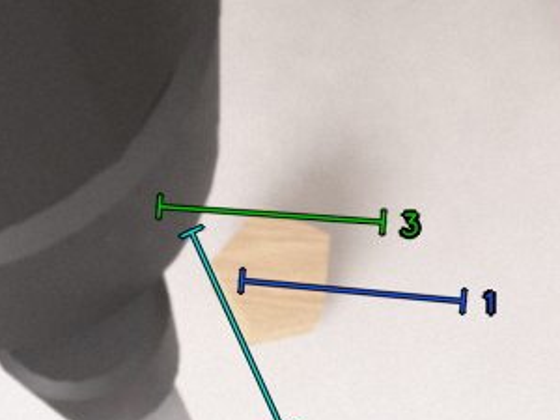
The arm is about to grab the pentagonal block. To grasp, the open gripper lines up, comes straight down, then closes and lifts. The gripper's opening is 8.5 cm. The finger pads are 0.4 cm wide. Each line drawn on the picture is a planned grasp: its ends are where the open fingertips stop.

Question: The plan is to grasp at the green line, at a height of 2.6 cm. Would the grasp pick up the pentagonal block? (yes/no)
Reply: no
